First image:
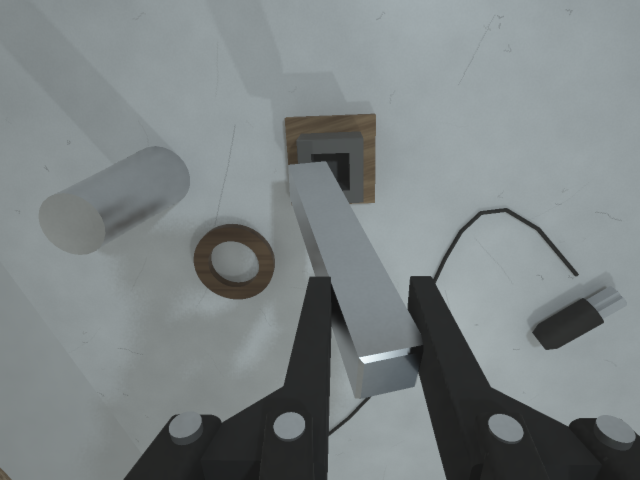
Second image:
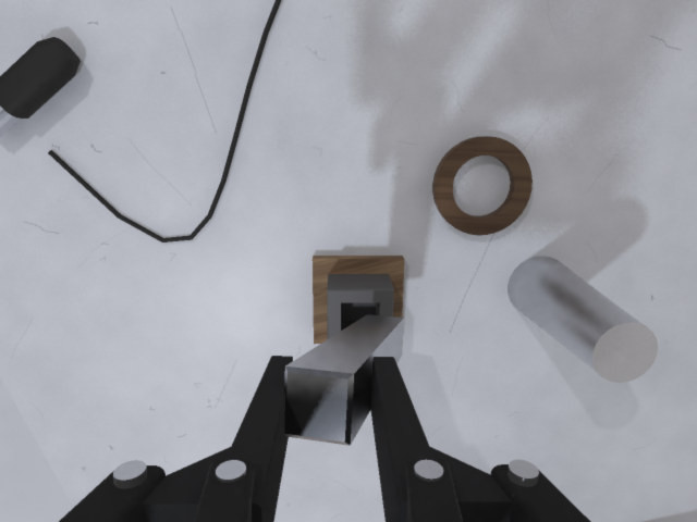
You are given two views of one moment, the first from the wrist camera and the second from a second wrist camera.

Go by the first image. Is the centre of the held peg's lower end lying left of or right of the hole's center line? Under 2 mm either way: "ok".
left

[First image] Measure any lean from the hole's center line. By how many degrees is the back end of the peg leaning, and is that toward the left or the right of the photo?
15°, toward the right.

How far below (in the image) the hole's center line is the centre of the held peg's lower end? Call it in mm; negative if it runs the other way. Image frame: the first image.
-0.1

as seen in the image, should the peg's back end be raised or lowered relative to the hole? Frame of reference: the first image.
it should be raised.

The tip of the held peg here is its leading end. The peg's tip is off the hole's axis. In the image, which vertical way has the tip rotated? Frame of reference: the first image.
Up
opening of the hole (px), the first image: (330, 172)
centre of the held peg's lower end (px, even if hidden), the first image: (307, 179)
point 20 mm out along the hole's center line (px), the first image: (330, 183)
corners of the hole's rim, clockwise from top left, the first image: (310, 154), (349, 152), (350, 190), (312, 191)
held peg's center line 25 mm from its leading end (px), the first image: (320, 210)
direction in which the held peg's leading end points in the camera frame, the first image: [-0.23, -0.59, 0.77]
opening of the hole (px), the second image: (360, 321)
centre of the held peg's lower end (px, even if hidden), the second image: (384, 334)
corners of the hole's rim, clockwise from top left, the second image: (340, 303), (379, 302), (379, 338), (340, 338)
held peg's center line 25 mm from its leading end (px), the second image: (374, 345)
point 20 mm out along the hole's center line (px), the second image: (362, 340)
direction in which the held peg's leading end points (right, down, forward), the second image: [0.21, -0.01, 0.98]
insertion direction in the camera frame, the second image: [-0.04, -0.27, 0.96]
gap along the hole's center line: 13.1 mm
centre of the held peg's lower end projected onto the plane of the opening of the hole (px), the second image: (382, 321)
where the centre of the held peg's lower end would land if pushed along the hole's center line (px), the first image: (309, 172)

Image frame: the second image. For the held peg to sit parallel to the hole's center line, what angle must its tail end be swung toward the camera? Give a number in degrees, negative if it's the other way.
-17

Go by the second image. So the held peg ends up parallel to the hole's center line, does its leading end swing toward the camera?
yes
